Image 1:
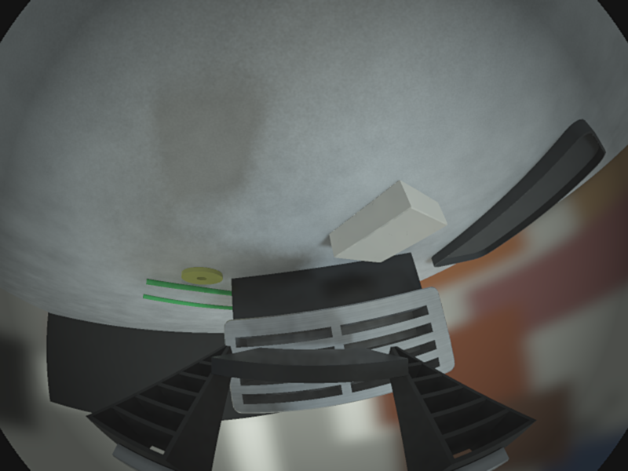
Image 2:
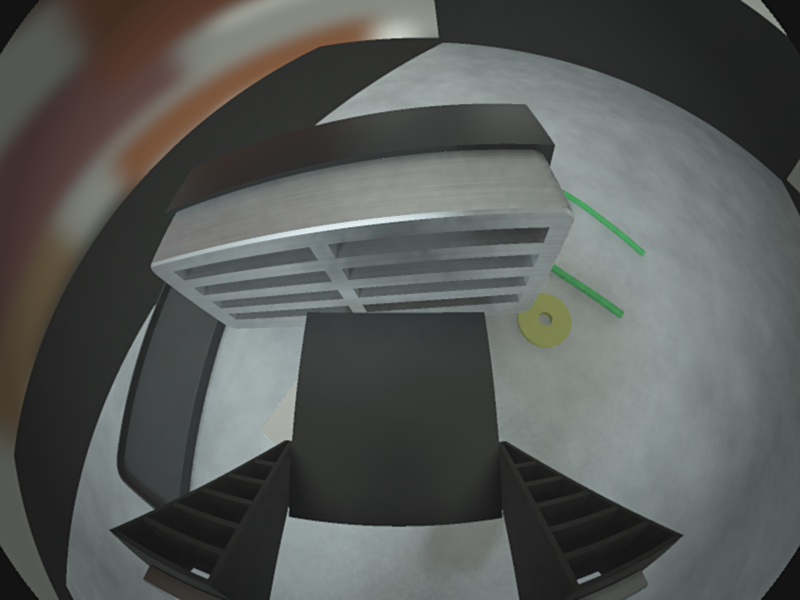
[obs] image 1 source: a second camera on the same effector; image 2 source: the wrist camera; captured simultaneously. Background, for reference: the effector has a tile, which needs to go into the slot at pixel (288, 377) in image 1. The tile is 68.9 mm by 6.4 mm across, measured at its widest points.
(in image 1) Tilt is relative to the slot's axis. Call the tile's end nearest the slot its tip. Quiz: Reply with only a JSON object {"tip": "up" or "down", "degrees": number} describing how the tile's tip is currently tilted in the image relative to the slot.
{"tip": "up", "degrees": 3}
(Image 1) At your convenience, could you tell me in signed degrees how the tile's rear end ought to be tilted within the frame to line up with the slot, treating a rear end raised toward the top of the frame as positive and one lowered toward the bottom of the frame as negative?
+3°
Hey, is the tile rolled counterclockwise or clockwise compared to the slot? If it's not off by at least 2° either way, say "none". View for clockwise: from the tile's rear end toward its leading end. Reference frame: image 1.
Clockwise
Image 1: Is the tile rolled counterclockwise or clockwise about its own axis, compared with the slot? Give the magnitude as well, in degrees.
9° clockwise
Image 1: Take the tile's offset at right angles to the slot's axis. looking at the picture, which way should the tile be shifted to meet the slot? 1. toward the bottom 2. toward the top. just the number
1
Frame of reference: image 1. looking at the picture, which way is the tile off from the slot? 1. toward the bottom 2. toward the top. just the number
2
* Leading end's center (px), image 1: (311, 354)
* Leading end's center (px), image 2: (395, 316)
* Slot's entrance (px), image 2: (441, 266)
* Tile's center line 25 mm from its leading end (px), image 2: (395, 379)
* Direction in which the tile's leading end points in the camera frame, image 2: [0.00, -0.86, 0.51]
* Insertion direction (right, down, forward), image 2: [0.00, -0.89, 0.46]
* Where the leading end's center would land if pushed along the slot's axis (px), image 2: (395, 291)
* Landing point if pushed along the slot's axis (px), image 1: (311, 353)
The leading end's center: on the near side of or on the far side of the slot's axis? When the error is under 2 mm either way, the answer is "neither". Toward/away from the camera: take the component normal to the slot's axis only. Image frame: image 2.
Far side
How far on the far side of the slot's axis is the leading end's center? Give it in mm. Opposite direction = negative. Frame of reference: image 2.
17.1
